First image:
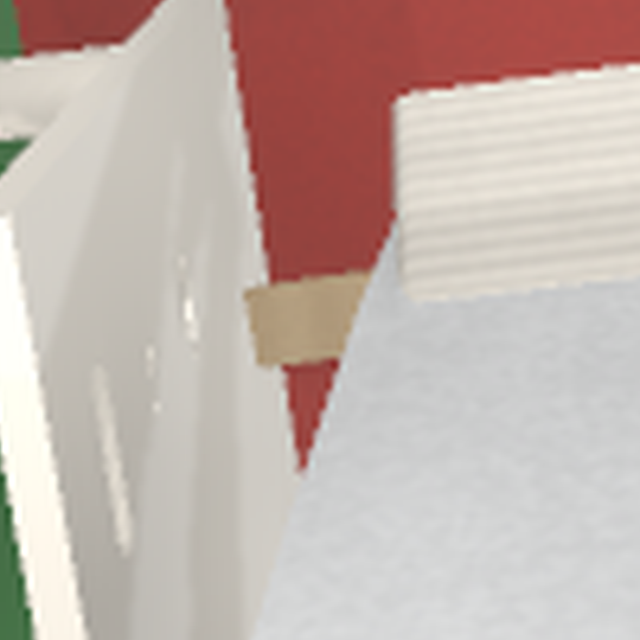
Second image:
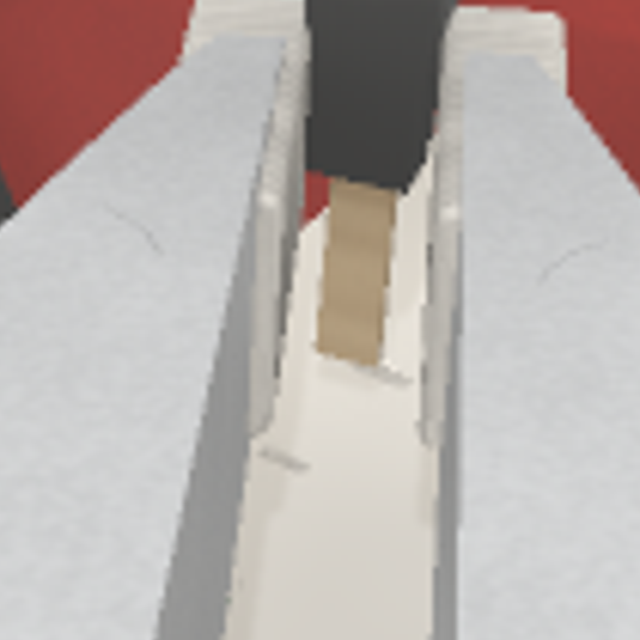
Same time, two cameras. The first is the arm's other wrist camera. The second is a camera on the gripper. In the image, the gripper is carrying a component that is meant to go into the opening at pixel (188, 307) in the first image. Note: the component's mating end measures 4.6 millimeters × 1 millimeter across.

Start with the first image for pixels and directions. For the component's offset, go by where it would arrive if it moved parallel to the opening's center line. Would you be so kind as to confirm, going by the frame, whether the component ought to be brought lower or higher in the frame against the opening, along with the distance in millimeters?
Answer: Higher, 1 mm

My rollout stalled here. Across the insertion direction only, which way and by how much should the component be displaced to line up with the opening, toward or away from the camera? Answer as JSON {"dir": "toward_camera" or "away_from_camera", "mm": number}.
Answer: {"dir": "away_from_camera", "mm": 5}

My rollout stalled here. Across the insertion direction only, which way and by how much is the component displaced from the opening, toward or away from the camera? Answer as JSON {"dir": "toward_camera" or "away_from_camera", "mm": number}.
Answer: {"dir": "toward_camera", "mm": 5}
